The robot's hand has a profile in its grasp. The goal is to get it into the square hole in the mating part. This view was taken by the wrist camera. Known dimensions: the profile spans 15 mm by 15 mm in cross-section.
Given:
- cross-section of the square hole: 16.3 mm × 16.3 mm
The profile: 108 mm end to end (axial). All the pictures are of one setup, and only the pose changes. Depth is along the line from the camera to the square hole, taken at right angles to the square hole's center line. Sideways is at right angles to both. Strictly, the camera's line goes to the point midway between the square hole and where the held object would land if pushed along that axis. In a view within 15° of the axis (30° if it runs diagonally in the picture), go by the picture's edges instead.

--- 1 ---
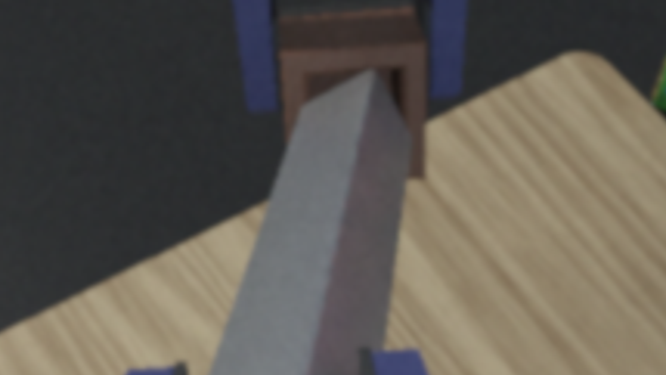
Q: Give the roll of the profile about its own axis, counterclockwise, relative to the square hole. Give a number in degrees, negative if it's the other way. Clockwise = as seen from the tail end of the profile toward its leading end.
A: 26.8

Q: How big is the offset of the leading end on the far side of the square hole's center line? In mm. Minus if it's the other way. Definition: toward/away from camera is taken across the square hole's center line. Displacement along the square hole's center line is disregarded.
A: 0.1

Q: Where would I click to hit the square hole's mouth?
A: [355, 119]

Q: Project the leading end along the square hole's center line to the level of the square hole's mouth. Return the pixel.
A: [356, 119]

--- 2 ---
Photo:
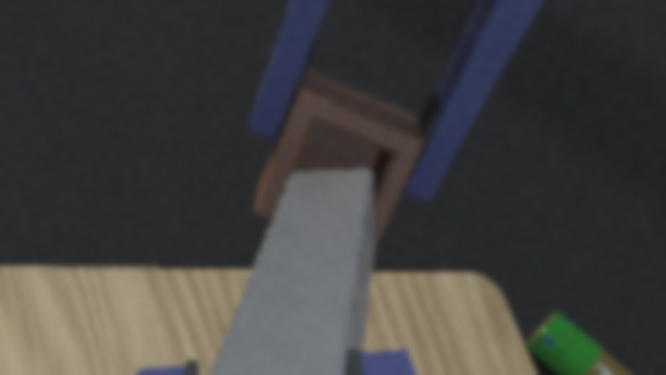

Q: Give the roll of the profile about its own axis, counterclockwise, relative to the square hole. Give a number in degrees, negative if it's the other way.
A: 25.3

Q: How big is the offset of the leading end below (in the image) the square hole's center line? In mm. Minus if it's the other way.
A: 3.0

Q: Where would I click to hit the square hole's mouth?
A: [337, 177]

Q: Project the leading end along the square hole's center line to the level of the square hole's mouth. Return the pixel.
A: [332, 193]

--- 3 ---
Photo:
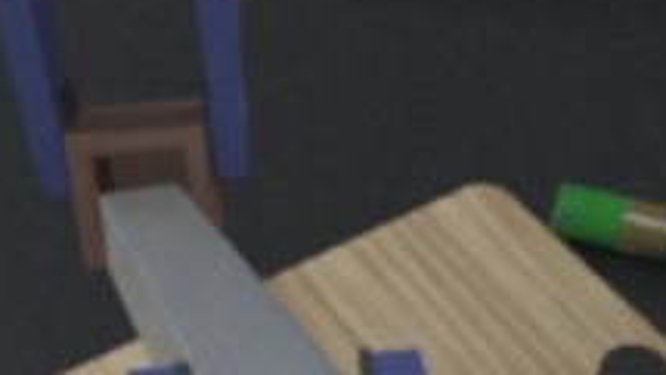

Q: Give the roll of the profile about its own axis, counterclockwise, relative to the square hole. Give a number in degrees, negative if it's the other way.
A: -0.9

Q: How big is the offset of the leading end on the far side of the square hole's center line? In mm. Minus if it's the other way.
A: 4.6

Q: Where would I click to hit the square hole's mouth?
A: [143, 199]

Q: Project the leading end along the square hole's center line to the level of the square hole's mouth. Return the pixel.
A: [146, 226]

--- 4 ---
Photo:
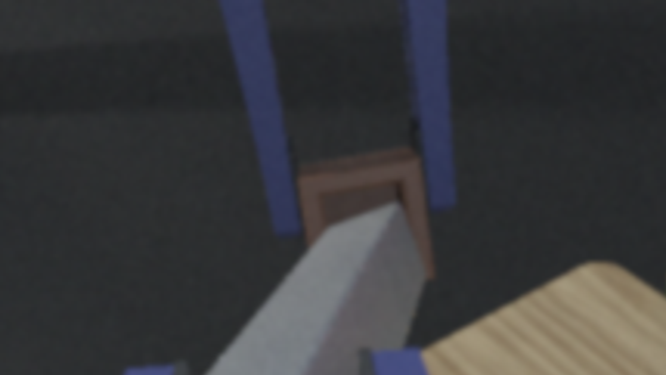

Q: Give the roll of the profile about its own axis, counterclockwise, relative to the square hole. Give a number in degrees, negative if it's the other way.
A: 12.4

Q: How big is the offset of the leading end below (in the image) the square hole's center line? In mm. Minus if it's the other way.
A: 0.0

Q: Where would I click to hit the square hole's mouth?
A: [367, 229]

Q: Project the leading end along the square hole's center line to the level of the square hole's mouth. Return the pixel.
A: [367, 229]

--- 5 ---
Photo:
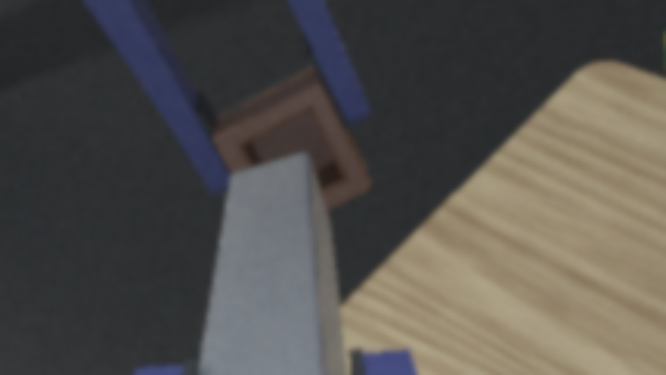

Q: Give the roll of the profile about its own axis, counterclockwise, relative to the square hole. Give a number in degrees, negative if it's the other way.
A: -10.5

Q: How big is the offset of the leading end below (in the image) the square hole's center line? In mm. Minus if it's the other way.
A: -1.6

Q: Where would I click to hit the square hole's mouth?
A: [293, 163]

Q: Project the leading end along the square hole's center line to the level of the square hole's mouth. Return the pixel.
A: [281, 156]

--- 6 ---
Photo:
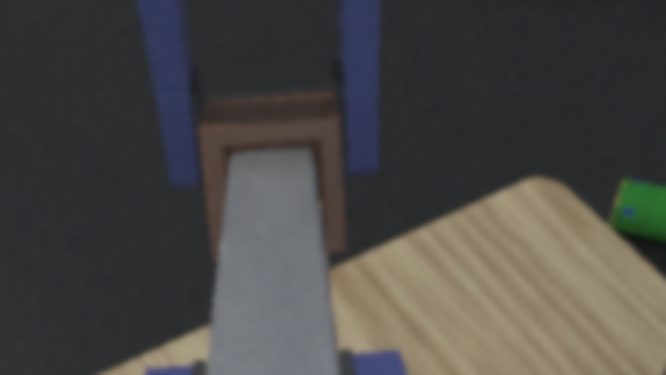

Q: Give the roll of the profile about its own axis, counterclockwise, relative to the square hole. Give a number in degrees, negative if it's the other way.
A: 0.0

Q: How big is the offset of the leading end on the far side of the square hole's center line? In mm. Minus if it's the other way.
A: 0.0

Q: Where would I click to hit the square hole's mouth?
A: [274, 191]

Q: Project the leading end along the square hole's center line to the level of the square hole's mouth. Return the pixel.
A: [274, 191]

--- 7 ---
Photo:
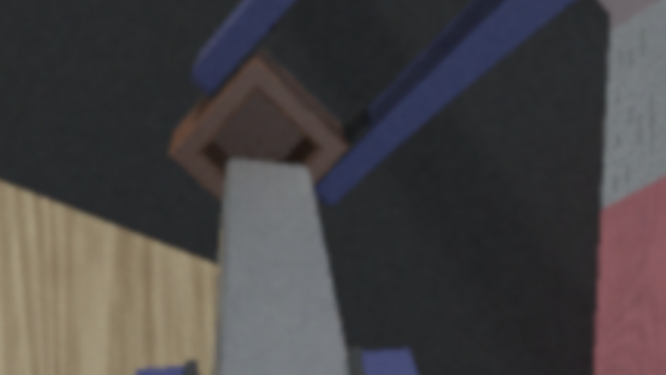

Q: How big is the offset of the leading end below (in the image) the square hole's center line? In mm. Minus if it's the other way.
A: 5.1

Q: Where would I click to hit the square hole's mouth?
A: [259, 151]

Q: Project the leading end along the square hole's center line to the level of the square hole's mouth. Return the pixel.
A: [262, 177]

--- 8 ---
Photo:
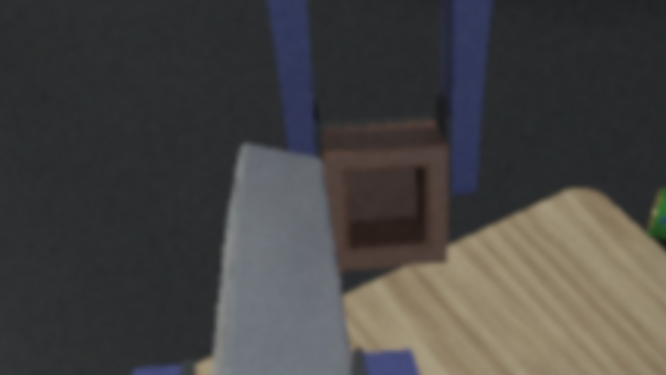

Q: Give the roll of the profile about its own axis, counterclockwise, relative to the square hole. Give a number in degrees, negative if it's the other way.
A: -15.7

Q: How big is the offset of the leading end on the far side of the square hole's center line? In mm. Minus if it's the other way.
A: -15.2

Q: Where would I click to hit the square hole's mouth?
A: [387, 210]

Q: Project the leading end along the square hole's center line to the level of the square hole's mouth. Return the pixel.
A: [274, 156]
